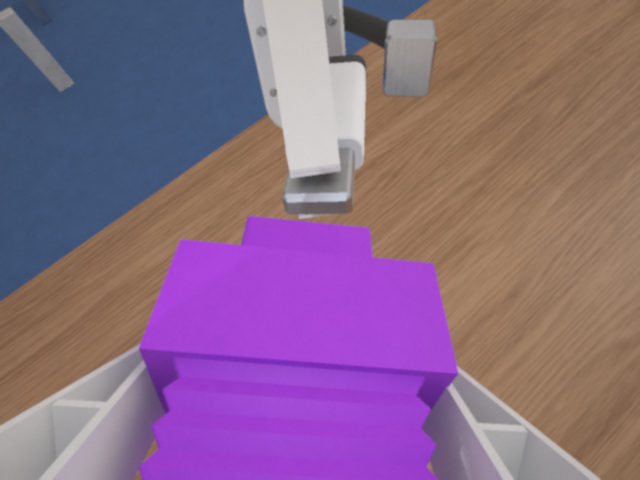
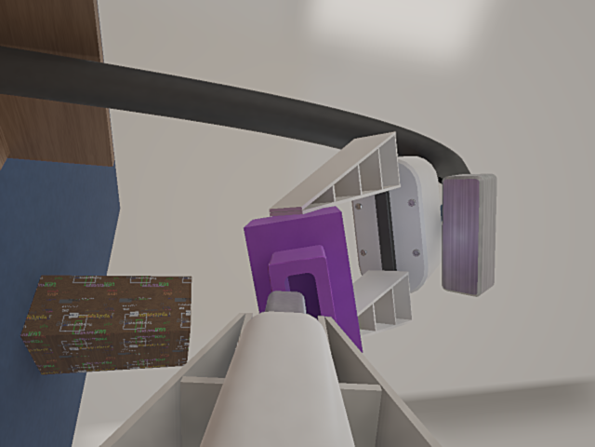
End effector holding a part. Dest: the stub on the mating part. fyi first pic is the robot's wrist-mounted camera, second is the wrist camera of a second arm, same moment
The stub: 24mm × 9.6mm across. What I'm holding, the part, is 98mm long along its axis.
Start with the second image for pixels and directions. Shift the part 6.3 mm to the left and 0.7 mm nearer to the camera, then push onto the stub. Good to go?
No. Tilt the part's tail end 4 degrees further from the camera, pivoting on its leading end. Roll it 12 degrees anticlockwise, as seen from its tail end. Then make that move, and push it straight on.
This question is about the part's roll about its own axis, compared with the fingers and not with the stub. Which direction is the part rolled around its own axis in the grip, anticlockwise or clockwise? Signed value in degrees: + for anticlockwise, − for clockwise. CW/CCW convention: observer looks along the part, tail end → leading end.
-2
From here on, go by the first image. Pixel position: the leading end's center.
(306, 246)
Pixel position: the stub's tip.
(317, 208)
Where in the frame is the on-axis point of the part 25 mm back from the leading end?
(301, 318)
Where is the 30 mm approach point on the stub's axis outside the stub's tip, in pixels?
(307, 277)
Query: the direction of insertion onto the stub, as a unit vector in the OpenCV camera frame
[0.09, -0.73, 0.68]
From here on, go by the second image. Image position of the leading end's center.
(304, 309)
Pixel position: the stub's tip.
(284, 333)
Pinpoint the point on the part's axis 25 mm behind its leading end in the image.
(304, 287)
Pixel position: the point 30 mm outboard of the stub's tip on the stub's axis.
(285, 303)
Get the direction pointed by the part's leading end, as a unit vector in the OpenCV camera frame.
[-0.01, 0.13, -0.99]
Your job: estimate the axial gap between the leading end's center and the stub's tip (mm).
23.5
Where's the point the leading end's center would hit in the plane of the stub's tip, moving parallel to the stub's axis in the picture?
(307, 334)
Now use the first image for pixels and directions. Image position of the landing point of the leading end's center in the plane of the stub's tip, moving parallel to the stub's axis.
(314, 193)
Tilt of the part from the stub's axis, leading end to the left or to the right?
left
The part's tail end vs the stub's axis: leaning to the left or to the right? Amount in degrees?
3 degrees right
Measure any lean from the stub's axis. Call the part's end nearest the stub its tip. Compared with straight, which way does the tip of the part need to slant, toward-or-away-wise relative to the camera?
Toward the camera
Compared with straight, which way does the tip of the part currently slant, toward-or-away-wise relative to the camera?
Away from the camera
